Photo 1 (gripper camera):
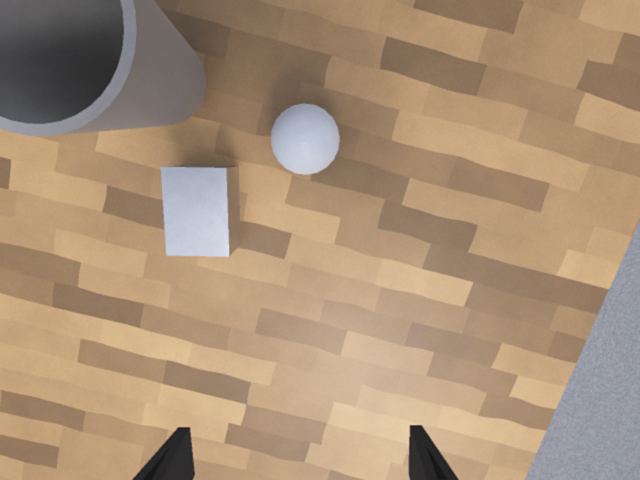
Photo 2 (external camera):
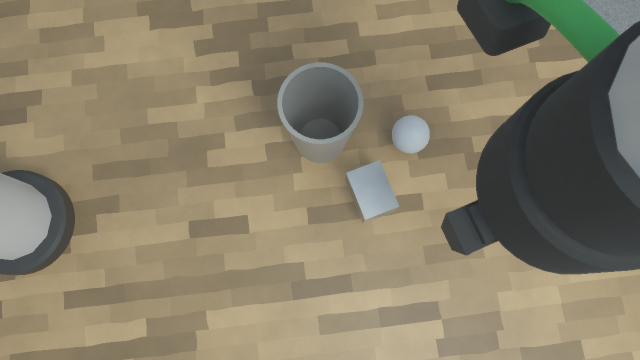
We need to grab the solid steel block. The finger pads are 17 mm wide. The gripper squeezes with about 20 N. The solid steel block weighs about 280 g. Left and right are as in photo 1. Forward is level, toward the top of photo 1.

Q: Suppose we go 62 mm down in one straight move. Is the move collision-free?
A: Yes
